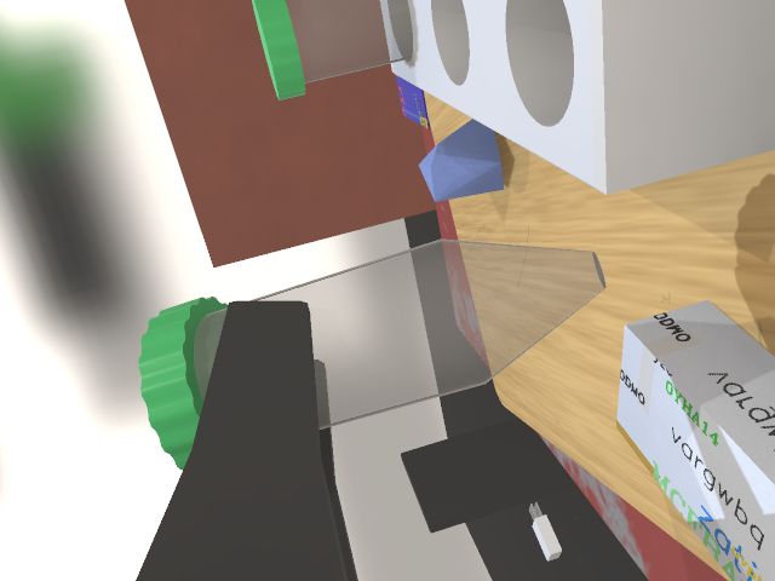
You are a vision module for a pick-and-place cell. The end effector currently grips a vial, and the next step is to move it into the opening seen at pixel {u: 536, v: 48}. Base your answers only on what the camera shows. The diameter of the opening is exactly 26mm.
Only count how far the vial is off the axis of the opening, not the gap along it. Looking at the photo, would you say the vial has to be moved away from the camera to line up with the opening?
Yes
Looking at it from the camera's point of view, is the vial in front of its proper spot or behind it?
front
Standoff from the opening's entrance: 2 mm
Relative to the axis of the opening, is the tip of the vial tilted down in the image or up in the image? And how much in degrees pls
Up, 4°
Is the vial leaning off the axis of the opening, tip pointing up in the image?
Yes
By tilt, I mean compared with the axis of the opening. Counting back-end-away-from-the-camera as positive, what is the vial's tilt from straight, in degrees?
17 degrees
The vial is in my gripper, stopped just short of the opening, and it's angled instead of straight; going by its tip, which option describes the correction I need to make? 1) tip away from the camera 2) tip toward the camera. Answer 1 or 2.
1
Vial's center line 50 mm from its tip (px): [305, 358]
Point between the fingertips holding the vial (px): [285, 337]
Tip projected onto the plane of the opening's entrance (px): [613, 266]
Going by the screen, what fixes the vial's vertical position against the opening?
Bring it higher
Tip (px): [599, 270]
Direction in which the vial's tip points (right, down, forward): [0.94, -0.29, -0.18]
